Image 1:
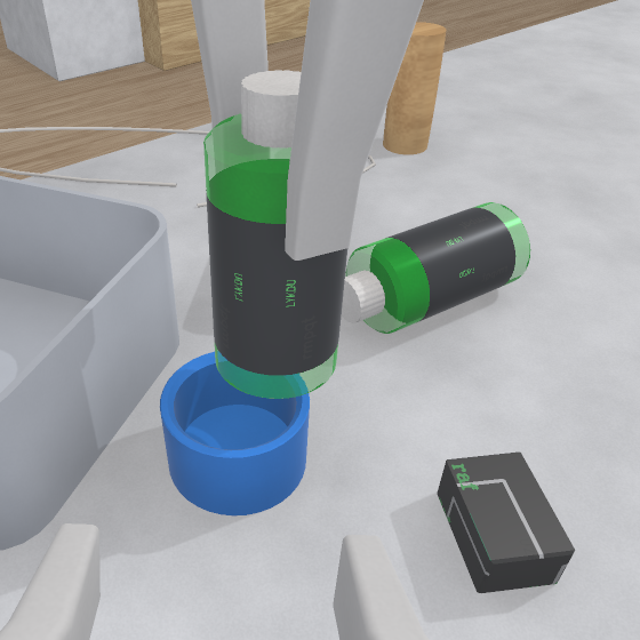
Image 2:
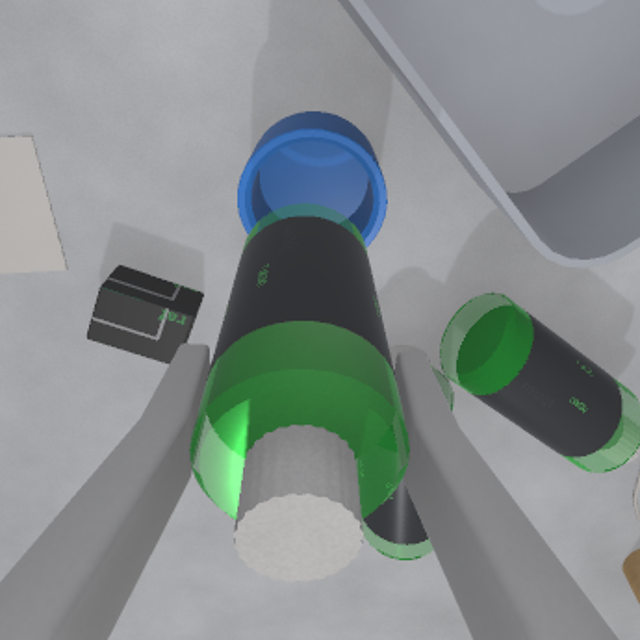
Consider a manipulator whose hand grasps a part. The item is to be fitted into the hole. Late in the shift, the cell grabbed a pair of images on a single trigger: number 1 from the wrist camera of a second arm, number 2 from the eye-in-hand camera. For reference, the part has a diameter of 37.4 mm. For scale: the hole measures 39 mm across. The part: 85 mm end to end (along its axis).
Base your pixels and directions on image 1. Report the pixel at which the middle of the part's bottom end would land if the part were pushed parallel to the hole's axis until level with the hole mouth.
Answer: x=275, y=386
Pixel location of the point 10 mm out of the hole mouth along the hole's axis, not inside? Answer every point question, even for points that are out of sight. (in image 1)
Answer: x=233, y=374
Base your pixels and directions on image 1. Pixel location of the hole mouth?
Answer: x=234, y=397
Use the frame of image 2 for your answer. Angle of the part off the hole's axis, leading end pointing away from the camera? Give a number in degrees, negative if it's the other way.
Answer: -1
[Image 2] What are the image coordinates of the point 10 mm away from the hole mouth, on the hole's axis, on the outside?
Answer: x=311, y=214
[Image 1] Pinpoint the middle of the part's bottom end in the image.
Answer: x=275, y=361
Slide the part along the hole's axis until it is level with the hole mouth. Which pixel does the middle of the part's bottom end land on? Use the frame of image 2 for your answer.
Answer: x=306, y=242
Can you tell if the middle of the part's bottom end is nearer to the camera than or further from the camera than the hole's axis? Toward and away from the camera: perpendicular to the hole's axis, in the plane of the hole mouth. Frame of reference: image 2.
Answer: Further
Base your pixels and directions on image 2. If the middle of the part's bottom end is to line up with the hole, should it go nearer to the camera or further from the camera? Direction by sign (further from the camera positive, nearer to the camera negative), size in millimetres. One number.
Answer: -13.7
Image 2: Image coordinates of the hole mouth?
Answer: x=312, y=202
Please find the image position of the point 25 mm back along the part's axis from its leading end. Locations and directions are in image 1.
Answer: x=277, y=295
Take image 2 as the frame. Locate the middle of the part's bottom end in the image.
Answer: x=305, y=257
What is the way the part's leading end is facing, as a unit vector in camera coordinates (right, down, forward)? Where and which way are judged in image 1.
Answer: [0.00, 0.79, 0.61]
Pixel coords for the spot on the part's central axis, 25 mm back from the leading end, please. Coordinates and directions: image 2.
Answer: x=304, y=304
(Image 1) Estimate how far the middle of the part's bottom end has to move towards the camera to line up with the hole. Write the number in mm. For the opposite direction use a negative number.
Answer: +4.6
